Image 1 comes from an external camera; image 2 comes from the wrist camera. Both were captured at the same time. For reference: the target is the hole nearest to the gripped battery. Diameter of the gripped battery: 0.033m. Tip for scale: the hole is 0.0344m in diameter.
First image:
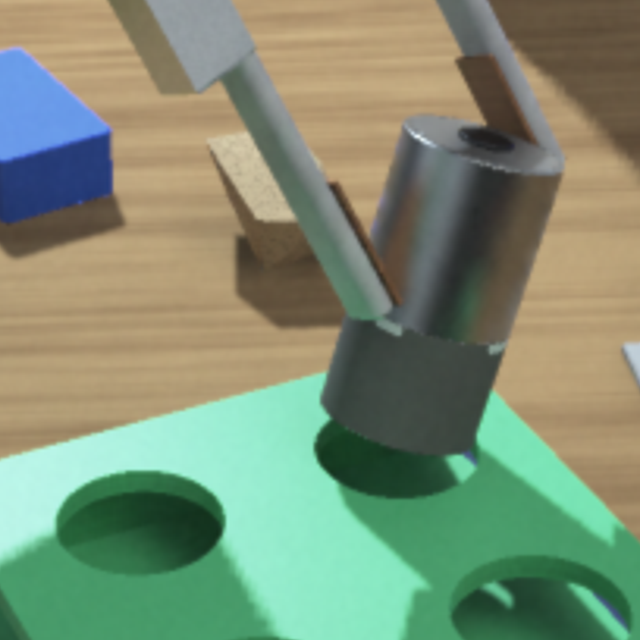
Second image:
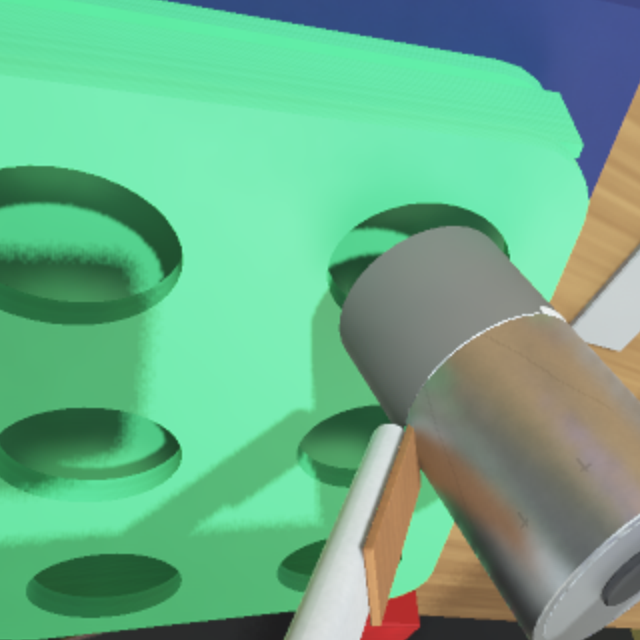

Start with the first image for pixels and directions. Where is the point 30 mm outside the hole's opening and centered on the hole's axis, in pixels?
(401, 327)

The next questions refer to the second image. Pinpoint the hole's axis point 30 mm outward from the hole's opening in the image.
(443, 400)

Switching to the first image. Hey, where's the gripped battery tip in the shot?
(396, 421)

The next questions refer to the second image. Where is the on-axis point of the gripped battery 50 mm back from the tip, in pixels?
(585, 509)

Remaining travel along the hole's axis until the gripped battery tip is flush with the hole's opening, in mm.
7 mm

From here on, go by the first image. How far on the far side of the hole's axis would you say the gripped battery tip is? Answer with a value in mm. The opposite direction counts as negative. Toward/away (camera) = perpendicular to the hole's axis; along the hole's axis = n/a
0

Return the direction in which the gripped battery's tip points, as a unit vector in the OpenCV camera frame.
[-0.24, 0.90, 0.37]

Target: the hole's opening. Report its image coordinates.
(396, 448)

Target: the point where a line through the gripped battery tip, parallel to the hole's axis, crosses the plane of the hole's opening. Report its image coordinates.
(395, 449)

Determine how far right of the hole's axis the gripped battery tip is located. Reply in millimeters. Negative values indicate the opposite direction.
0

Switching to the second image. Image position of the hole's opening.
(421, 273)

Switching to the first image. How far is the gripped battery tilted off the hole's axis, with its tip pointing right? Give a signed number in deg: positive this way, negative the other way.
-14

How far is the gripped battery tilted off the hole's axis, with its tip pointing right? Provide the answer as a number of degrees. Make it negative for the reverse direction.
-14

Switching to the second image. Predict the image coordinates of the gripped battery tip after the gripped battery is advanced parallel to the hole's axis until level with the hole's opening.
(419, 272)

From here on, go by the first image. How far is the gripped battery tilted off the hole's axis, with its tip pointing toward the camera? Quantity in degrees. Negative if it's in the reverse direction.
15

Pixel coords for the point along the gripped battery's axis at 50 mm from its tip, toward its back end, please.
(468, 195)

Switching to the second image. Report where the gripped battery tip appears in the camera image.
(424, 299)

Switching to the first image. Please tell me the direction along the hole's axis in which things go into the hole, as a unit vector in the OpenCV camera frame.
[0.03, 0.81, 0.58]

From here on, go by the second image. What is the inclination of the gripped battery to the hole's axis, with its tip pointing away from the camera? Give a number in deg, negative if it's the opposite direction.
-1
